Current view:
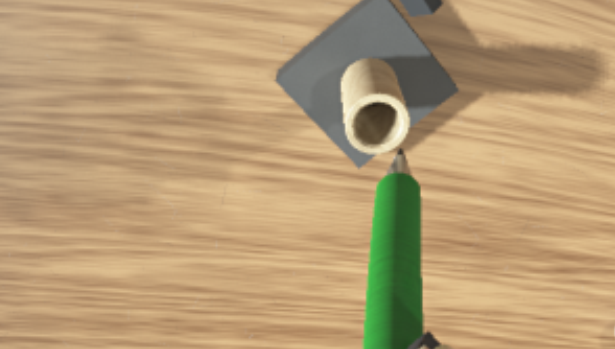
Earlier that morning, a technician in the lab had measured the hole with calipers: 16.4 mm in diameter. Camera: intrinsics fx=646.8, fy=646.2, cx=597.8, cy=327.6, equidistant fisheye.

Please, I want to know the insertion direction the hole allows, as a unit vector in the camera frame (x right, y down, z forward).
[-0.37, -0.63, 0.68]
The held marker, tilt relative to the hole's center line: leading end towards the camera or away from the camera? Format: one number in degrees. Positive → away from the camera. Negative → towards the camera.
-1
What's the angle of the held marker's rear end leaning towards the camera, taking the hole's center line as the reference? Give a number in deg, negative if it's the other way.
-1
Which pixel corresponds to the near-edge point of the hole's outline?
[372, 103]
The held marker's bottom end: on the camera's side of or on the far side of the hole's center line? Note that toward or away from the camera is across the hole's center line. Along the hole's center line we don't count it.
far side
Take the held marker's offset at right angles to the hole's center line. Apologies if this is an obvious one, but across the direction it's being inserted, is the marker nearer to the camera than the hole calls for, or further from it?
further
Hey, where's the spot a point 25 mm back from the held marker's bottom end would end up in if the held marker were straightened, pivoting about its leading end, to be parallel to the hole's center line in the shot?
[410, 183]
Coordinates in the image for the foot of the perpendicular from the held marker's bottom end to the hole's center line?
[381, 140]
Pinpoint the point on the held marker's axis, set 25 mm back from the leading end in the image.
[398, 188]
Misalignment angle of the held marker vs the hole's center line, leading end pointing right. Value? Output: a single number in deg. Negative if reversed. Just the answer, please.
9
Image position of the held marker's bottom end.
[400, 150]
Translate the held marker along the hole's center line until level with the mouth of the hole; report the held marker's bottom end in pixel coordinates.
[396, 133]
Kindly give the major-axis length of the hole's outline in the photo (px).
47
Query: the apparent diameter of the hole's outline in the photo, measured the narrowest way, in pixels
42
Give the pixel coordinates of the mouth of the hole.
[377, 124]
